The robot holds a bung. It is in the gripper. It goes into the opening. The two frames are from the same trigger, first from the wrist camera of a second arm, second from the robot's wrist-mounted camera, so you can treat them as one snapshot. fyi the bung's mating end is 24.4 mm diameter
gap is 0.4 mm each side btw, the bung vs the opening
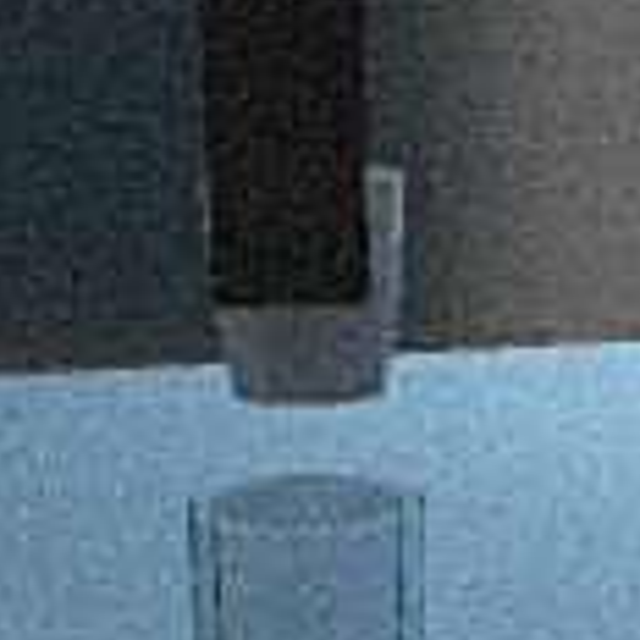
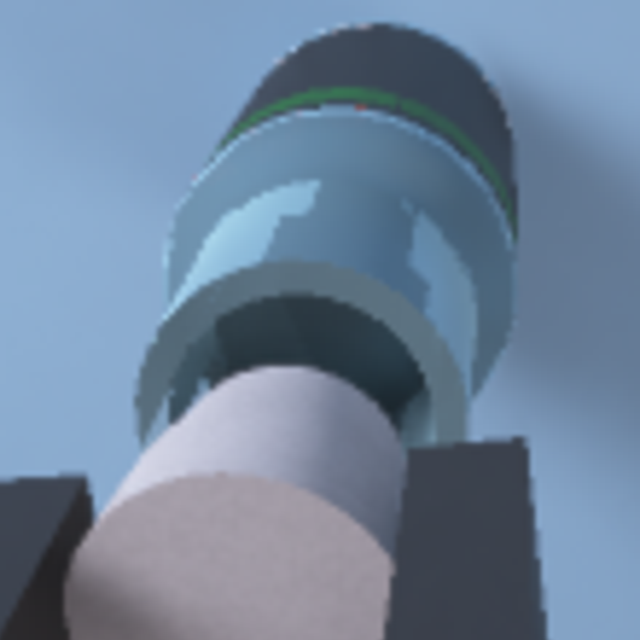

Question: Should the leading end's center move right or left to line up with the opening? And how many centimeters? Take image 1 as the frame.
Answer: left, 0.1 cm
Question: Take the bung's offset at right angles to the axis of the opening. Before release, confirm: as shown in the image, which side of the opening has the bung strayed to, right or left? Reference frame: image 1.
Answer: Right
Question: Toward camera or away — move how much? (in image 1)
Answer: 1 mm away from the camera.
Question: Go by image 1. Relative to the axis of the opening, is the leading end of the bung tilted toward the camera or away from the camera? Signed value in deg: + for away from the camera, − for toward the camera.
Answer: -2
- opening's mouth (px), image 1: (306, 502)
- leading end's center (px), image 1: (310, 391)
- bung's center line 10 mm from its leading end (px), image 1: (307, 316)
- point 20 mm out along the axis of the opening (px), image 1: (301, 355)
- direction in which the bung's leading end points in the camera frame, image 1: [0.02, 0.97, 0.23]
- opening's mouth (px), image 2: (300, 420)
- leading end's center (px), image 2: (290, 475)
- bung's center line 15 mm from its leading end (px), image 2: (264, 553)
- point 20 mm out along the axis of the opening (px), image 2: (274, 509)
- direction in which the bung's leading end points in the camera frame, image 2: [0.08, -0.22, 0.97]
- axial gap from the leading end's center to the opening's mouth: 1.5 cm
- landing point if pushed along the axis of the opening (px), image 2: (309, 409)
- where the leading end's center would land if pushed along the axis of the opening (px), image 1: (313, 504)
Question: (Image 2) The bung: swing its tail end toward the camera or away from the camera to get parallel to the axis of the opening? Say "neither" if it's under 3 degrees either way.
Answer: neither
